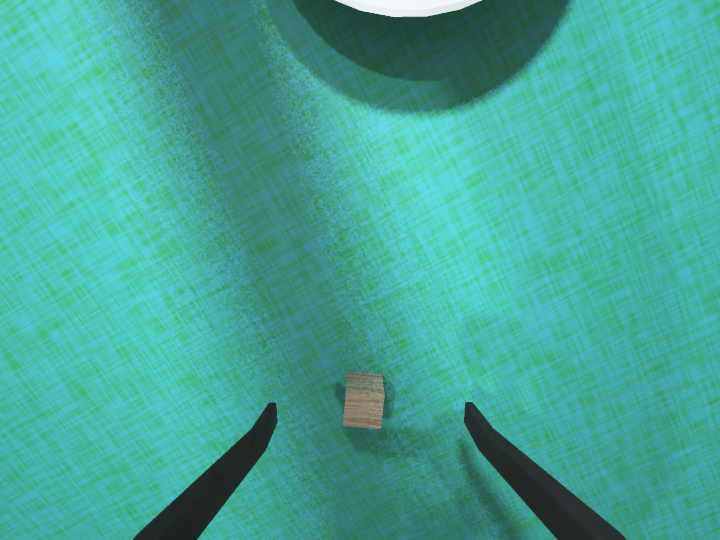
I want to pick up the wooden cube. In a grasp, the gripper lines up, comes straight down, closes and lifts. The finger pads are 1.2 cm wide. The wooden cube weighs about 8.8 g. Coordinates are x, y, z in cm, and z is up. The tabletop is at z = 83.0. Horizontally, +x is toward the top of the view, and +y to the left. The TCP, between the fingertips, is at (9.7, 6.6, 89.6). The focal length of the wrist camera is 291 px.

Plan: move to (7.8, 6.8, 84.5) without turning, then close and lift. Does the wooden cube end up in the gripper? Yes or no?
Yes

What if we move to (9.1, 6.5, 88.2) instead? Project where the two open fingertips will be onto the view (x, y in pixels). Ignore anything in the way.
(286, 407) and (456, 406)

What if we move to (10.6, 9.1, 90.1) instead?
(219, 403) and (415, 402)

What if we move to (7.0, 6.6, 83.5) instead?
(303, 391) and (431, 391)

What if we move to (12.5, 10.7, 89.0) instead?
(193, 353) and (379, 353)

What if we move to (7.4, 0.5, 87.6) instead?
(397, 428) and (558, 428)

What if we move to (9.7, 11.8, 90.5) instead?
(156, 426) and (356, 426)

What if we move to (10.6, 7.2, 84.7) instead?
(288, 351) and (428, 351)
